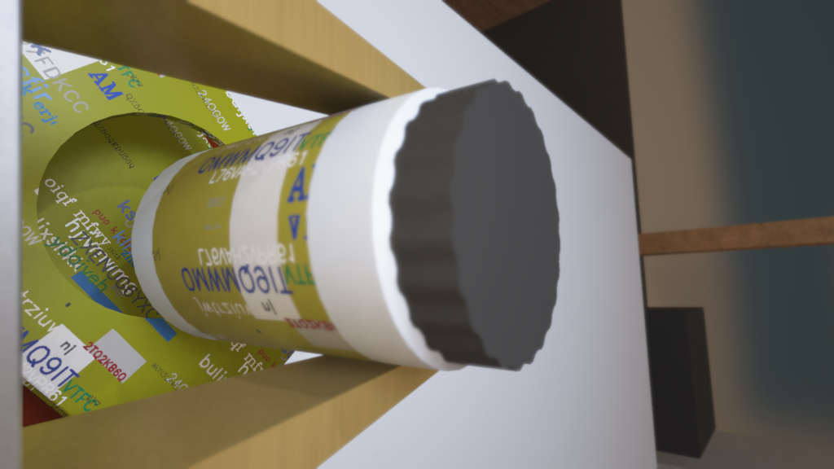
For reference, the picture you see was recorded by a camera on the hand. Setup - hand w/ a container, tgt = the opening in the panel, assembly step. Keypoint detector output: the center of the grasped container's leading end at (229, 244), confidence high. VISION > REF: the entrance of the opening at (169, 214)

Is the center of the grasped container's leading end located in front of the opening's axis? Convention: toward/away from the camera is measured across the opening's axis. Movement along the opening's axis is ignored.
No

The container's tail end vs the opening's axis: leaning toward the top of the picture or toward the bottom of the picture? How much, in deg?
4° down

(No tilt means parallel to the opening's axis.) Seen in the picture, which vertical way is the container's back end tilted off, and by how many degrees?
Down, 4°

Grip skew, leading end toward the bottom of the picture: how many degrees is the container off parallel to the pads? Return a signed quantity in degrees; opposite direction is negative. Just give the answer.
3

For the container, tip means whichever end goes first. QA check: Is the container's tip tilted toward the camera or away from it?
The tip is tilted 5° toward the camera.

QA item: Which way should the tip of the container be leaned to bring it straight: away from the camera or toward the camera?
The tip should be leaned 5° away from the camera.
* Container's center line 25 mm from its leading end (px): (278, 241)
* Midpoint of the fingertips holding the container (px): (422, 234)
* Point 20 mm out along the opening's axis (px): (197, 205)
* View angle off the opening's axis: 23°
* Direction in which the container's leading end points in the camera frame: [-0.83, 0.05, 0.55]
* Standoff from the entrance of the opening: 9.6 mm
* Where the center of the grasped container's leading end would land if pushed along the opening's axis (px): (215, 246)
